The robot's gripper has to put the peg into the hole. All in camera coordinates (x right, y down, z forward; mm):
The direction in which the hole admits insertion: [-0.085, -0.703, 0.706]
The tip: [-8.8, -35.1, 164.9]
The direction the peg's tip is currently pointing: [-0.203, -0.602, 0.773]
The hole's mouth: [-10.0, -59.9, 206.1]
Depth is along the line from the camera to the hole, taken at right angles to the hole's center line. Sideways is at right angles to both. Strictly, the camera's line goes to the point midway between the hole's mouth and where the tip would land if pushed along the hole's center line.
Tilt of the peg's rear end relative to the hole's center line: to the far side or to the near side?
Near side
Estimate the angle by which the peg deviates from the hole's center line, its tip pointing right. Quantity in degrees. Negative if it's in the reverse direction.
-7
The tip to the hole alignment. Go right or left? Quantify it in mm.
2.2 mm right
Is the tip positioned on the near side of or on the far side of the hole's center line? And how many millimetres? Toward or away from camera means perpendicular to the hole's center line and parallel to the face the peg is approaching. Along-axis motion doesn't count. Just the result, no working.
11.6 mm to the near side
